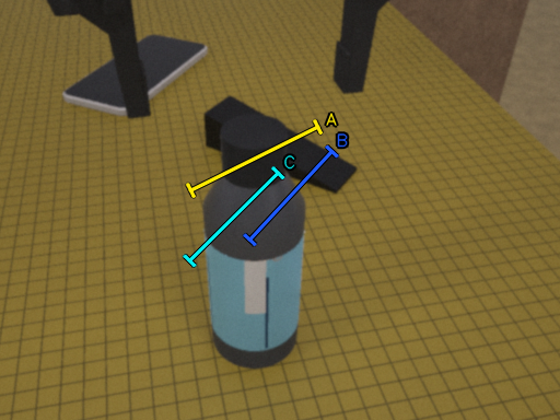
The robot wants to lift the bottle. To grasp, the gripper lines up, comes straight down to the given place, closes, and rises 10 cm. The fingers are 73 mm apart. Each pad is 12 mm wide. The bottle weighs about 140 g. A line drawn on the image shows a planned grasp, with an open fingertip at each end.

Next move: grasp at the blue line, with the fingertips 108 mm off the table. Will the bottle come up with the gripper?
No
